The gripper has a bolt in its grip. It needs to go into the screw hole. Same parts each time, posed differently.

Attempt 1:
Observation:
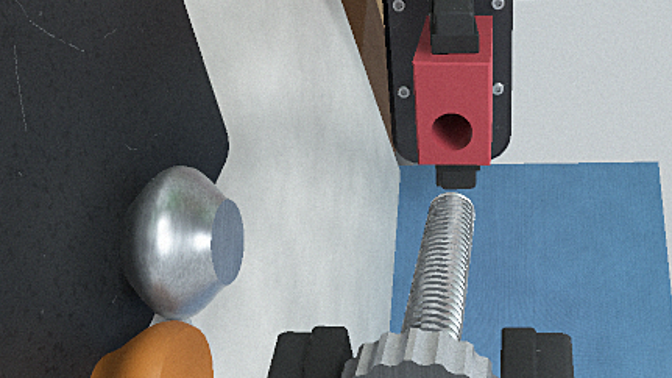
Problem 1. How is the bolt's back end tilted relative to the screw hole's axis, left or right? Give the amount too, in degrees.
left, 1°

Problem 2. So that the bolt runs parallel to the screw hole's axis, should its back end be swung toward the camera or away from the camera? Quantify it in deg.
away, 1°

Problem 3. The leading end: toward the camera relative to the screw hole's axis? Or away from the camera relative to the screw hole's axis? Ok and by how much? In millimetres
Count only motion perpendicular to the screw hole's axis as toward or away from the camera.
toward, 2.3 mm

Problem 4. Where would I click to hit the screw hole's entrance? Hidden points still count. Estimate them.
[451, 132]

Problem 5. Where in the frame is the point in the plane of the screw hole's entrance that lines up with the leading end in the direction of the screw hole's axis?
[462, 126]

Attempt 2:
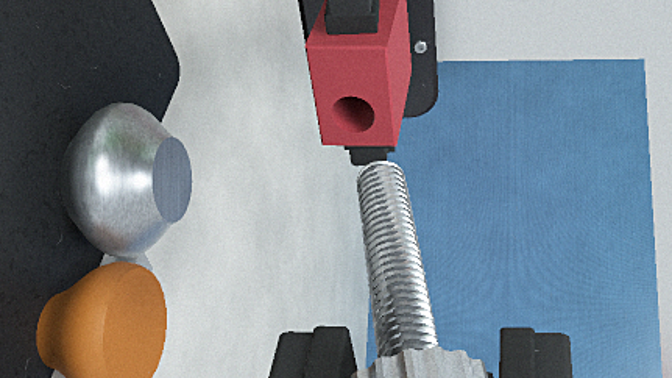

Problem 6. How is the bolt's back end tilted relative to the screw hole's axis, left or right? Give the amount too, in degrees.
right, 13°

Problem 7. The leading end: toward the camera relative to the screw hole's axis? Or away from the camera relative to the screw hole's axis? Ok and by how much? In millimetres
toward, 15.8 mm

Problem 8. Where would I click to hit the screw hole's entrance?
[353, 114]

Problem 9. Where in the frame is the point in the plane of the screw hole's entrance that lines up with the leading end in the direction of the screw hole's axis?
[401, 81]
